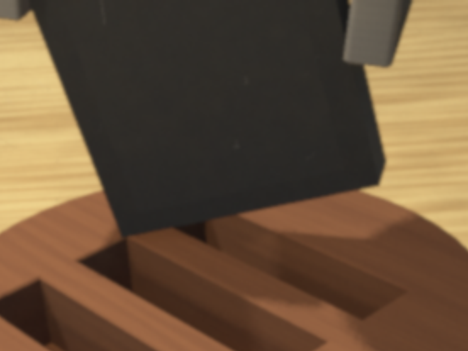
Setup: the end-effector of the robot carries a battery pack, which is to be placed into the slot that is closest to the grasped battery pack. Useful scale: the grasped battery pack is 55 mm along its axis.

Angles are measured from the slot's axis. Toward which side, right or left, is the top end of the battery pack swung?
left

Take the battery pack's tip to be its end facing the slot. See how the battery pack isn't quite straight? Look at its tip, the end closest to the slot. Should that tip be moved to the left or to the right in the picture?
Left

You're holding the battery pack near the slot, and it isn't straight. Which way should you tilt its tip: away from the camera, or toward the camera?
away

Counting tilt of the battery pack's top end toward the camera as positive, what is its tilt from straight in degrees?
-5.7°

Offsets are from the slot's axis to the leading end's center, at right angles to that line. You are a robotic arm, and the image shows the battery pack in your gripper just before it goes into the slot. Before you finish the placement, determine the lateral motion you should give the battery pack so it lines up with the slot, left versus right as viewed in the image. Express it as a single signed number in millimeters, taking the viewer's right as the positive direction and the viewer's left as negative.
+5.5 mm

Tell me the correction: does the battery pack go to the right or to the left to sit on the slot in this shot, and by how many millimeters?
To the right, 5.5 millimeters

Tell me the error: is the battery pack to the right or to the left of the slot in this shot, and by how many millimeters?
To the left, 5.5 millimeters

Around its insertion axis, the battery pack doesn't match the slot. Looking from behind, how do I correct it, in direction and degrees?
Clockwise by 32.5°

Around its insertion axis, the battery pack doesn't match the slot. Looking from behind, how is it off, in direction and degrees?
Counter-clockwise by 32.5°

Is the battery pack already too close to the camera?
No
